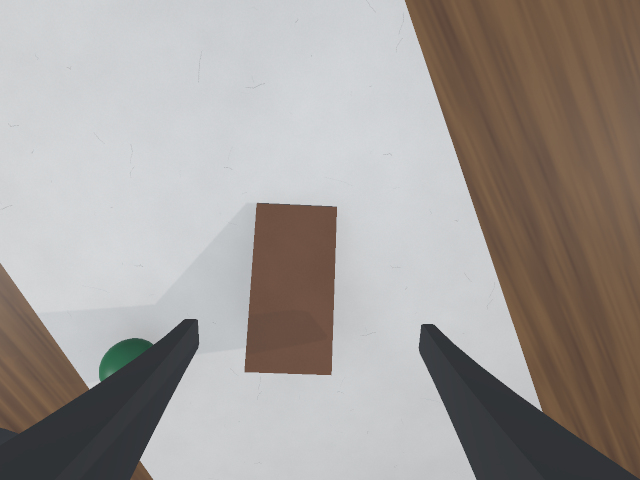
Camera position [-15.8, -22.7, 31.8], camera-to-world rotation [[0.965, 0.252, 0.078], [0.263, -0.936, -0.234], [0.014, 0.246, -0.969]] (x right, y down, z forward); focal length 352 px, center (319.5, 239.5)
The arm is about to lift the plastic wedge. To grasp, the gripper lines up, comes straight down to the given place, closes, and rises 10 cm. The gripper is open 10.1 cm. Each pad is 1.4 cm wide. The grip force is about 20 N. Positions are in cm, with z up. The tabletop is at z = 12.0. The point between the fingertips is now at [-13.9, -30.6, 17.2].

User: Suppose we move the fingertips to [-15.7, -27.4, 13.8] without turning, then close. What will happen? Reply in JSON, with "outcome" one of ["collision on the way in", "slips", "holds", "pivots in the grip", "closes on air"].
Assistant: {"outcome": "closes on air"}
